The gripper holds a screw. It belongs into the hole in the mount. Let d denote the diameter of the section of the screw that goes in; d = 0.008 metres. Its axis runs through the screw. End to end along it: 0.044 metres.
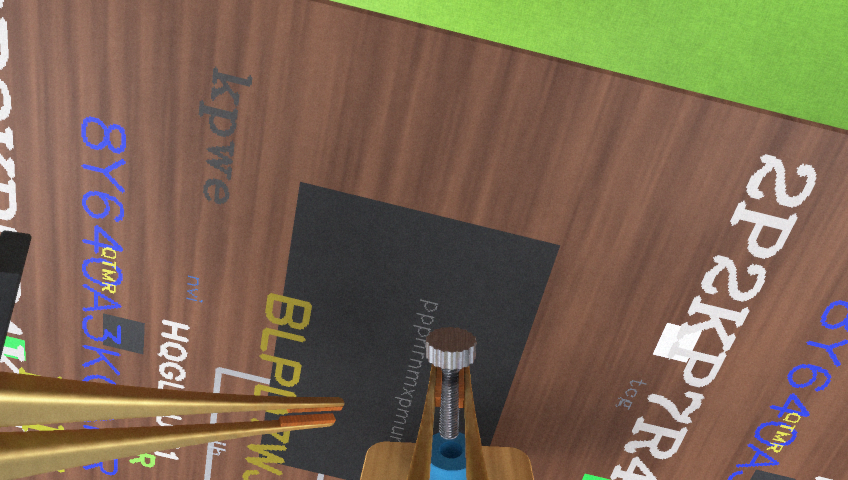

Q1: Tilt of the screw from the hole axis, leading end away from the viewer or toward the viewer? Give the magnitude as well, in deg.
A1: 0.0°
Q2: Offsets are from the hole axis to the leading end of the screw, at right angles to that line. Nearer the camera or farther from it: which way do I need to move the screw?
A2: Nearer the camera.
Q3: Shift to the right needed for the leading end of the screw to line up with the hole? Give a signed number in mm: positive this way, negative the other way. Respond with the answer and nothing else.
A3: 1.0
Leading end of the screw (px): (449, 433)
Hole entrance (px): (451, 449)
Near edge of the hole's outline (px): (450, 458)
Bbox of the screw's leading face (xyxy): [439, 426, 458, 440]
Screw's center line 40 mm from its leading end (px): (450, 347)
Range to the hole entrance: 20.7 cm
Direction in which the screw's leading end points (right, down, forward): [0.00, 0.95, 0.31]
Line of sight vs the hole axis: 47.6°
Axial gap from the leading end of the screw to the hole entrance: 5.8 mm
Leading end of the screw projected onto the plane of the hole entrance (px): (448, 444)
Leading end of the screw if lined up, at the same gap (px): (451, 438)
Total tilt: 0.0°
